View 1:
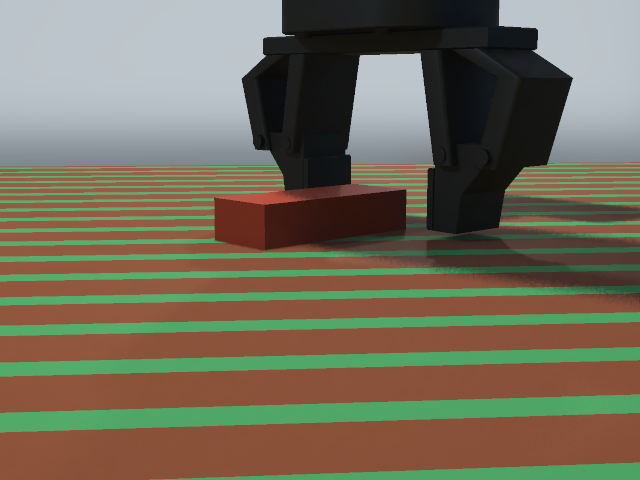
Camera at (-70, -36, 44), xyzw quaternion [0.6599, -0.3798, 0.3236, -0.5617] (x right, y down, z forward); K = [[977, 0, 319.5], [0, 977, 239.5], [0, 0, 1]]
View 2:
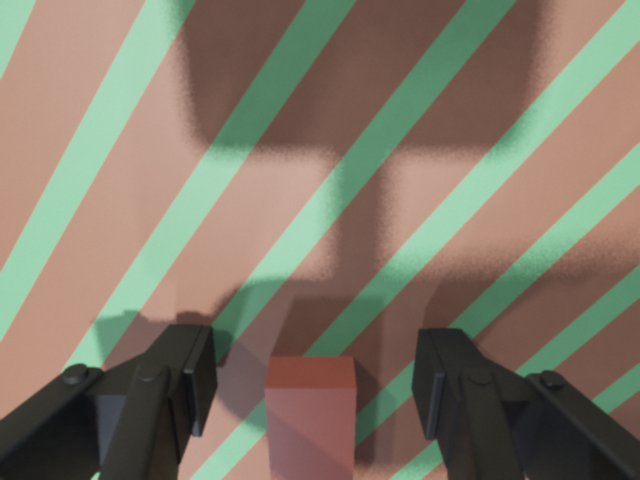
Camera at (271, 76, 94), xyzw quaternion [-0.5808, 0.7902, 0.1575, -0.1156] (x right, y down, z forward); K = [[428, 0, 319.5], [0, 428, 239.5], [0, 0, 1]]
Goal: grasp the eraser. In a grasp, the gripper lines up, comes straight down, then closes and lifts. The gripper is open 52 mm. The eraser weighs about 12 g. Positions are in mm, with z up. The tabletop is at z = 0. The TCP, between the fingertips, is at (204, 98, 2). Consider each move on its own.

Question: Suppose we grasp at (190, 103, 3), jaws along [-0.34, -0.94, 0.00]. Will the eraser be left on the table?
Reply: No.

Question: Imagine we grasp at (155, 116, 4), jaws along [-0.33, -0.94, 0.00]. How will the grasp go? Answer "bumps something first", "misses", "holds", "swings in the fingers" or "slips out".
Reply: holds

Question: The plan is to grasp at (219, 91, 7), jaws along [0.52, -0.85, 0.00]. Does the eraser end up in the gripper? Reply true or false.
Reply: false

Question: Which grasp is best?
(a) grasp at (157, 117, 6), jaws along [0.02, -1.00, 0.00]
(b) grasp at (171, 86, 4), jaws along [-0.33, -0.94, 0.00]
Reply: (a)

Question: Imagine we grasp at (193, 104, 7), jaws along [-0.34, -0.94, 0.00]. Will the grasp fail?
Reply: No

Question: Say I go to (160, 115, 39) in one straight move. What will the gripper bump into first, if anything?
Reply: Nothing

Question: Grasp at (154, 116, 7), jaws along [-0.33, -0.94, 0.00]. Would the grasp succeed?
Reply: Yes

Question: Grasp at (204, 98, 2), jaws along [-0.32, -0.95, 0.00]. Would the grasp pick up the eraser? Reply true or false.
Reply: true
